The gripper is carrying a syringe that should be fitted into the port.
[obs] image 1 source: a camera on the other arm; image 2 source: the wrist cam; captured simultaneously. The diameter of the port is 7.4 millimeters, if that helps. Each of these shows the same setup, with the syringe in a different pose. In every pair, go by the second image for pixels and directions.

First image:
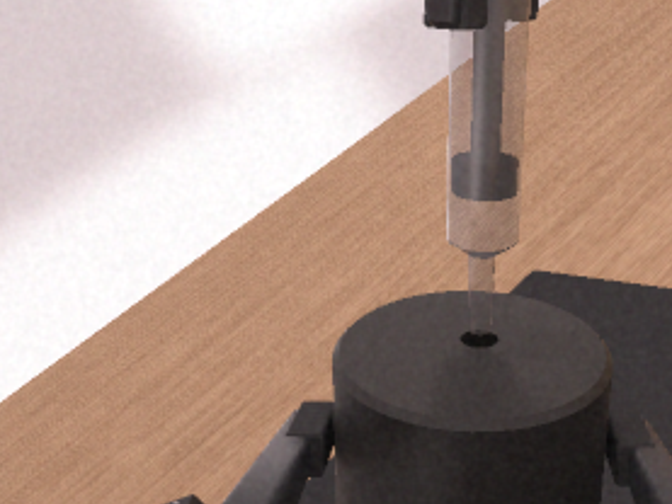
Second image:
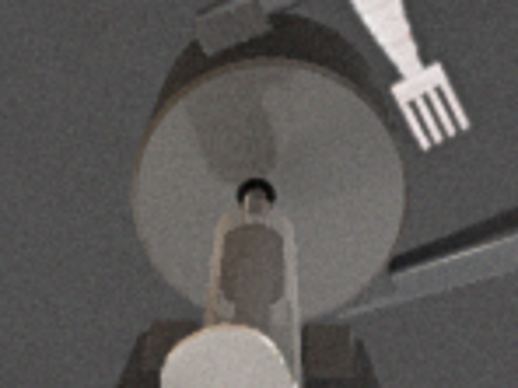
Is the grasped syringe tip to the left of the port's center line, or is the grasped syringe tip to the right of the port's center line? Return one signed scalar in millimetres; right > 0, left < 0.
0.0
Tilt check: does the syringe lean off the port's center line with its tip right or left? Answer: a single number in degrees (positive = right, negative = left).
0
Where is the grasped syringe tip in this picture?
(255, 199)
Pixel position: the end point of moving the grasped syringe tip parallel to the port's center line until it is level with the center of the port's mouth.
(256, 196)
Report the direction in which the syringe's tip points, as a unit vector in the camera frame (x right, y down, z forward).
[0.00, -0.17, 0.99]

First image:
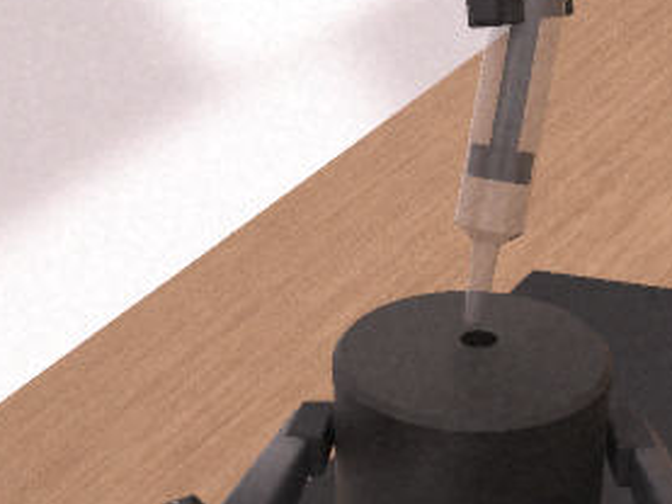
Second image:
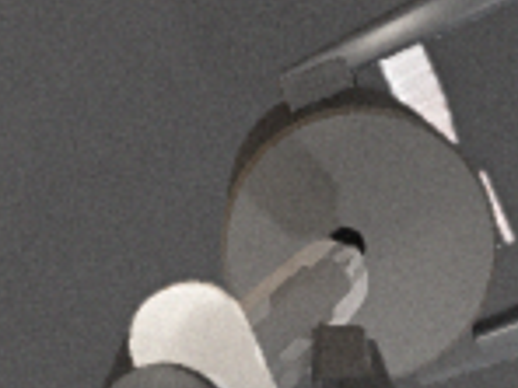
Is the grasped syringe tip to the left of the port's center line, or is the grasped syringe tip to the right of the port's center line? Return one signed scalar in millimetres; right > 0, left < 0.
0.8
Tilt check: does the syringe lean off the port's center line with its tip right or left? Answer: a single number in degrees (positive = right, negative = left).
16
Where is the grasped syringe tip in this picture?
(351, 257)
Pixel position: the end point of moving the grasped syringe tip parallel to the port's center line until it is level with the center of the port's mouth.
(349, 253)
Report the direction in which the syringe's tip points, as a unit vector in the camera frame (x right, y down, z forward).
[0.27, 0.01, 0.96]

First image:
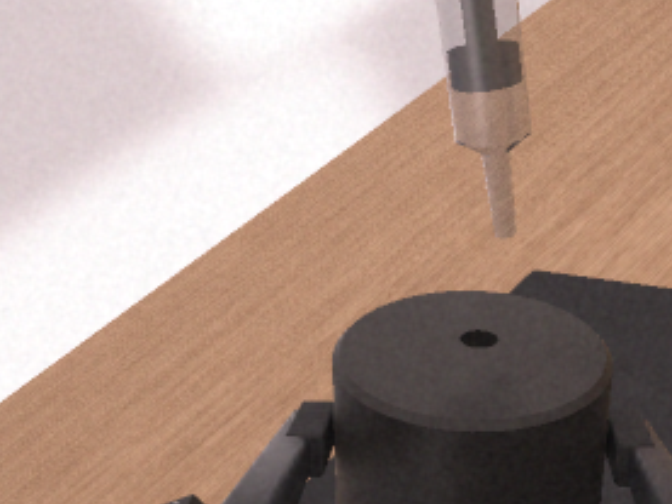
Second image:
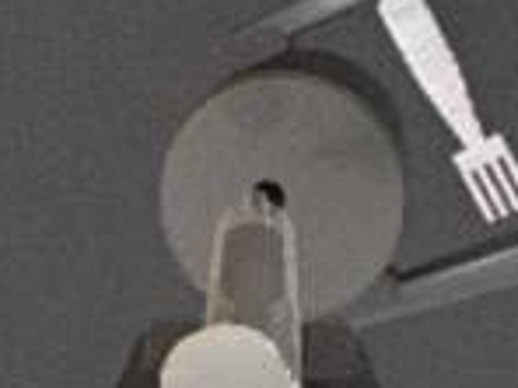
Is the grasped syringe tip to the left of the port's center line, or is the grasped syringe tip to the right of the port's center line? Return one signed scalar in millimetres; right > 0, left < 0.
0.6
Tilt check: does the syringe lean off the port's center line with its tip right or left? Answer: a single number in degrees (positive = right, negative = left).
-7
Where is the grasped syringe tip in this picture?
(255, 199)
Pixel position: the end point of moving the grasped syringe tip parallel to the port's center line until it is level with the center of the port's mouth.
(270, 175)
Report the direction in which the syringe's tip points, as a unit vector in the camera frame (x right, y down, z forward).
[0.00, -0.17, 0.99]

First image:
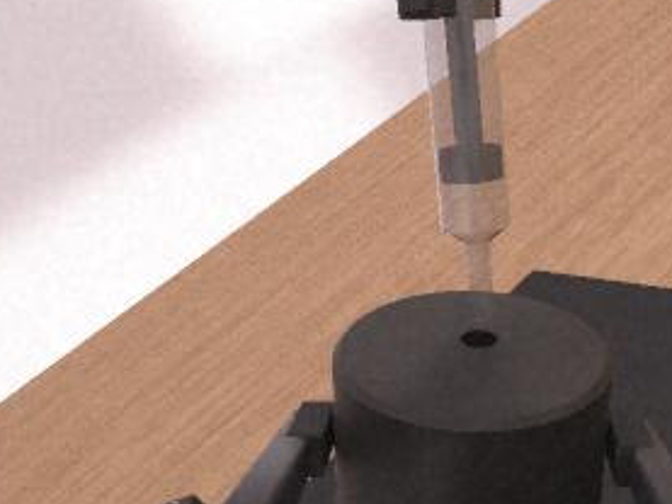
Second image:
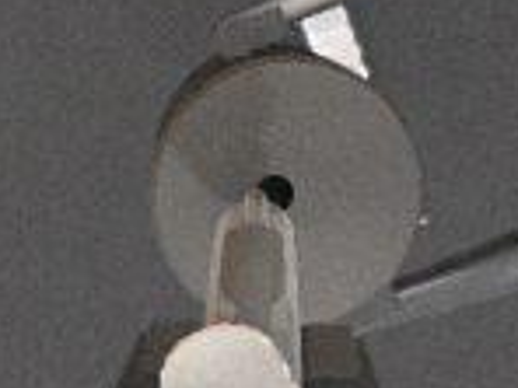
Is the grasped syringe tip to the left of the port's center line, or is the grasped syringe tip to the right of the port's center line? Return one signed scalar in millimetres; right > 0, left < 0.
-3.7
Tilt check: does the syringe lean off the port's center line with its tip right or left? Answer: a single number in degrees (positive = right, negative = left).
5
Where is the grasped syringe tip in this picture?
(255, 199)
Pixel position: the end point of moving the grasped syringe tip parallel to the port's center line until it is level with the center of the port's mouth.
(255, 197)
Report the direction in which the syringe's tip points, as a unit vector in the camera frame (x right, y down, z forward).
[0.00, -0.17, 0.99]

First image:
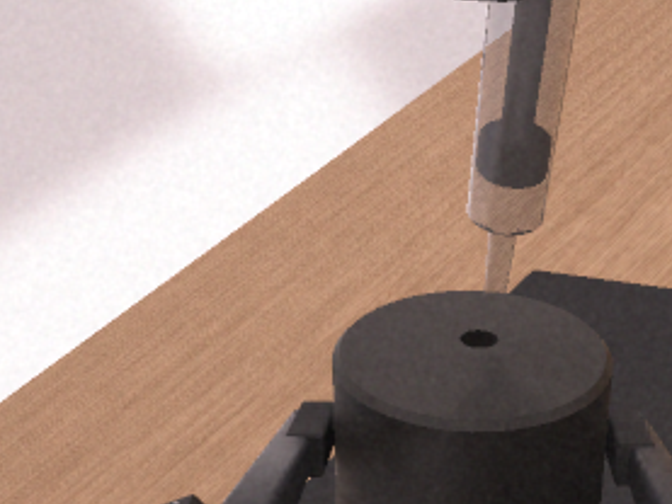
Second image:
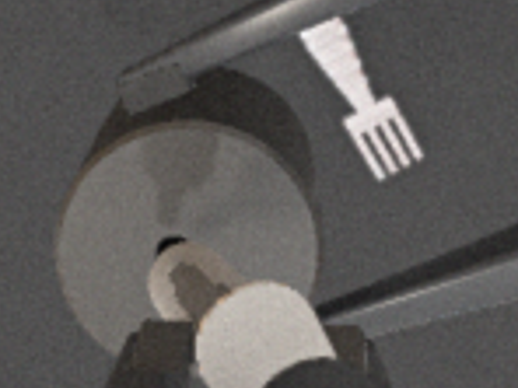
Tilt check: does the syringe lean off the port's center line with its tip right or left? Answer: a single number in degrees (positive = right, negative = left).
-12
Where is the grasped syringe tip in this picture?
(169, 260)
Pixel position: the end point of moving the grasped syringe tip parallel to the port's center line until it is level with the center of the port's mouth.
(174, 239)
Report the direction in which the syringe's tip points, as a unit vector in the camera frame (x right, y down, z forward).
[-0.25, 0.02, 0.97]
